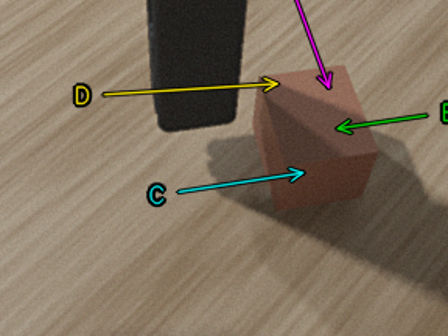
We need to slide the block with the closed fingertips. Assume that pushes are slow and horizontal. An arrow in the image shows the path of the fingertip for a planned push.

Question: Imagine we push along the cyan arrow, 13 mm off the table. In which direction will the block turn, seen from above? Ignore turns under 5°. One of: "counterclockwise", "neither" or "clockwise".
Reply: counterclockwise
